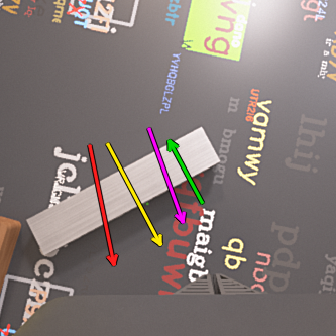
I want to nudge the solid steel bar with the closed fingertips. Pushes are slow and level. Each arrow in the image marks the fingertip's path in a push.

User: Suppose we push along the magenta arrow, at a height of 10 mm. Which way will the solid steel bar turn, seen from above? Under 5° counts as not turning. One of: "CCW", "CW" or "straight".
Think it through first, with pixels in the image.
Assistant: The push goes from (149, 129) to (182, 221).
In the image, it goes mostly down.
The center of mass is at (127, 190).
The push's line passes right of the center of mass.
Pushing down, right of the center of mass, turns it clockwise.
Answer: CW
